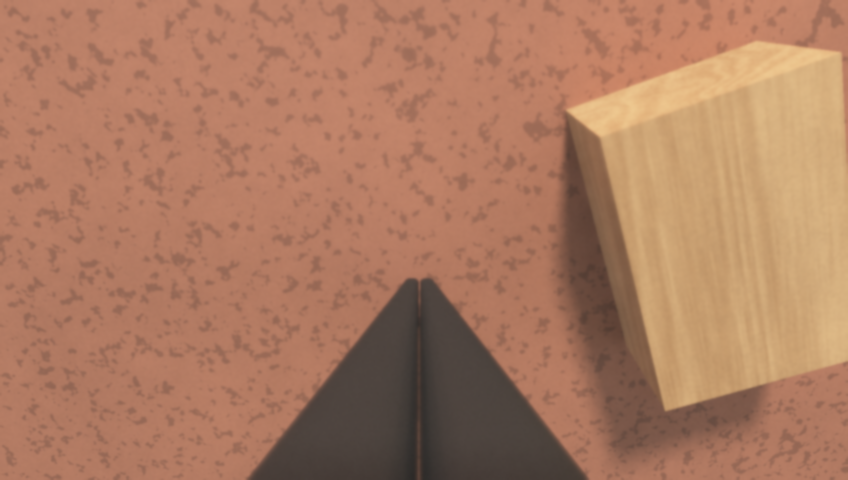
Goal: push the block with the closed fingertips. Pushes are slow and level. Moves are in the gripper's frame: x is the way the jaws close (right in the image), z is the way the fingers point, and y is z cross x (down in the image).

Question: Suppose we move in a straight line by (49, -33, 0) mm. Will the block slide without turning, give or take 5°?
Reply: No.
